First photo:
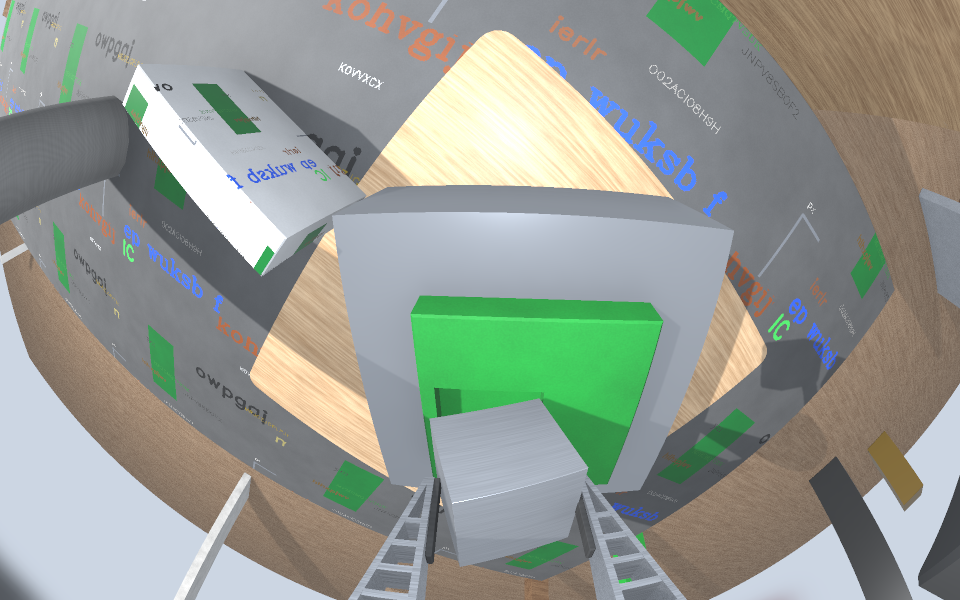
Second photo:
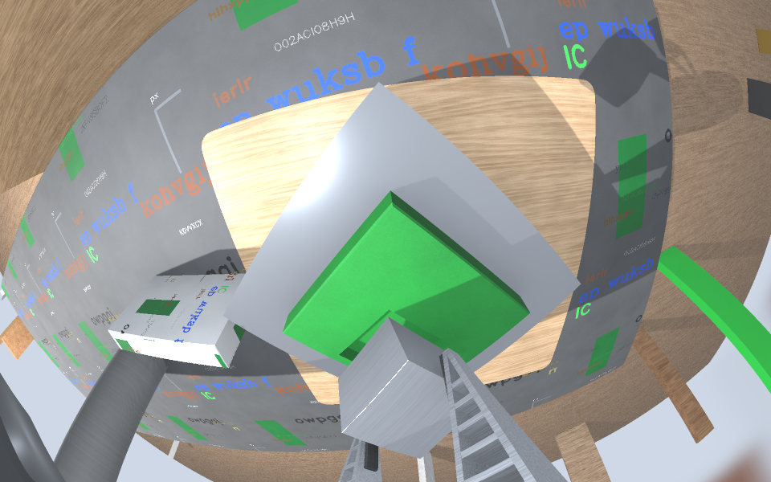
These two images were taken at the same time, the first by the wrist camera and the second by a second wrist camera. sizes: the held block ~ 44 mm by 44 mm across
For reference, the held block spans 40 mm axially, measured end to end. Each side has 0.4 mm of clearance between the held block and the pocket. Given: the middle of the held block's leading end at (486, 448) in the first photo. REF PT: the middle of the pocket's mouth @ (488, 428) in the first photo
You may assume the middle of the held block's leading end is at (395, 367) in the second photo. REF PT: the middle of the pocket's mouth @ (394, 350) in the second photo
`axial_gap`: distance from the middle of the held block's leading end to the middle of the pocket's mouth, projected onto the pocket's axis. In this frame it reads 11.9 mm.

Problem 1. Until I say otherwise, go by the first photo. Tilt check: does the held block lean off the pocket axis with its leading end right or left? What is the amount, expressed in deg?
20° left

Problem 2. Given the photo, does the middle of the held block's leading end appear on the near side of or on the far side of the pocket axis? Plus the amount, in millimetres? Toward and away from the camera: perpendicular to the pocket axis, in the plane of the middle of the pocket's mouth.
0 mm

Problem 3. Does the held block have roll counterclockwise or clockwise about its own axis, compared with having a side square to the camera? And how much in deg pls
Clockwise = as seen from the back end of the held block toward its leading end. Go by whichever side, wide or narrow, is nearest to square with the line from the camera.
15° clockwise

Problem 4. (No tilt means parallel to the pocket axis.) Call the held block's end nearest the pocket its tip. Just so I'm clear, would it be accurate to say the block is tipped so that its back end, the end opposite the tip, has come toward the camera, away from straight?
Yes

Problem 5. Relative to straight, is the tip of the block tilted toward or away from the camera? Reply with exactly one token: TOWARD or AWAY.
AWAY
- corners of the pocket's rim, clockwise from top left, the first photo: (434, 387), (544, 392), (534, 460), (441, 455)
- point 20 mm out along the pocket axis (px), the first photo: (485, 463)
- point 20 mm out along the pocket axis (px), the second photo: (396, 379)
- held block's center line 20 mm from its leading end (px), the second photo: (404, 389)
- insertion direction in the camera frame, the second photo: [-0.03, -0.46, 0.88]
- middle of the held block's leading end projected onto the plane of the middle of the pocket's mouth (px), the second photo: (394, 351)
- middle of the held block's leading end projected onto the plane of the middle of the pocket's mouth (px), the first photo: (488, 428)

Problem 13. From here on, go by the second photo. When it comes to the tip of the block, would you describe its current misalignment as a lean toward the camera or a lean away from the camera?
Away

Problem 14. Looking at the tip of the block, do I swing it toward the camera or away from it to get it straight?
Toward
